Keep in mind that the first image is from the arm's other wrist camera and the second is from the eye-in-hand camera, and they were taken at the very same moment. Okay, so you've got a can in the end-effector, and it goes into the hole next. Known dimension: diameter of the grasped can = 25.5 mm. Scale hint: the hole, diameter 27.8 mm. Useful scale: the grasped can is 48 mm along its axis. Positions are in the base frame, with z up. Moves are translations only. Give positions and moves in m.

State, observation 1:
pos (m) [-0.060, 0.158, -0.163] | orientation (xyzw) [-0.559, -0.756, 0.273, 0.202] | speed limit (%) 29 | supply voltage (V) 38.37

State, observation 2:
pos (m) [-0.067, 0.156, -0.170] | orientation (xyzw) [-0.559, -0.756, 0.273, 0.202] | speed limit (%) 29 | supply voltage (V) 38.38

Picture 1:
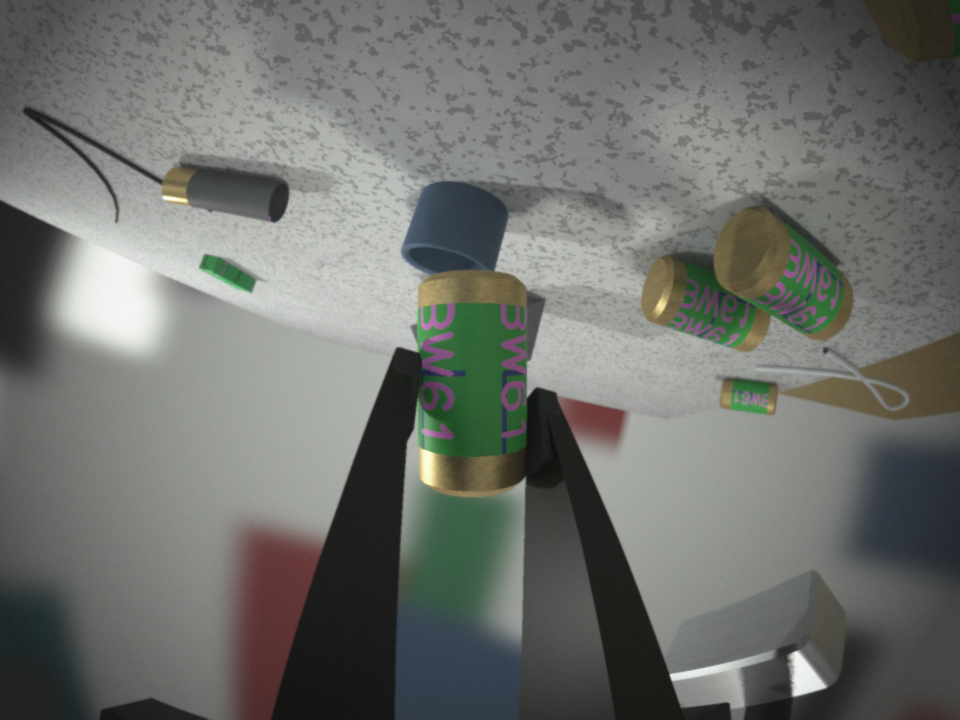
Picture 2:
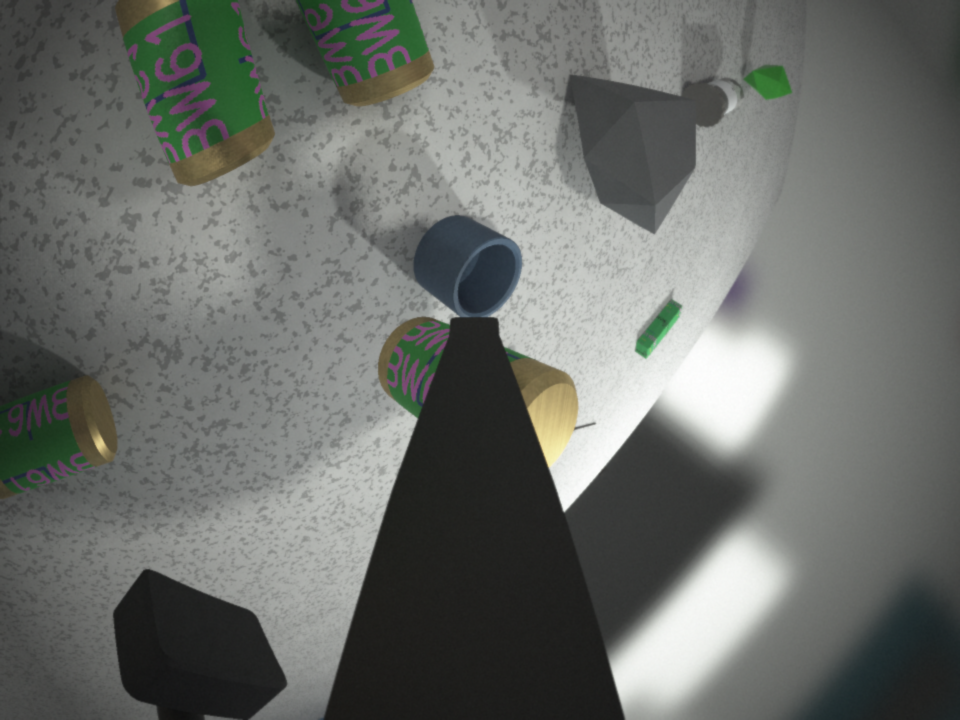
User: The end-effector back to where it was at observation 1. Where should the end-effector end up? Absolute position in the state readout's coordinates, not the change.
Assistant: [-0.060, 0.158, -0.163]

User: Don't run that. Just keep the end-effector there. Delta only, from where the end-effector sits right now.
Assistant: [0.000, 0.000, 0.000]
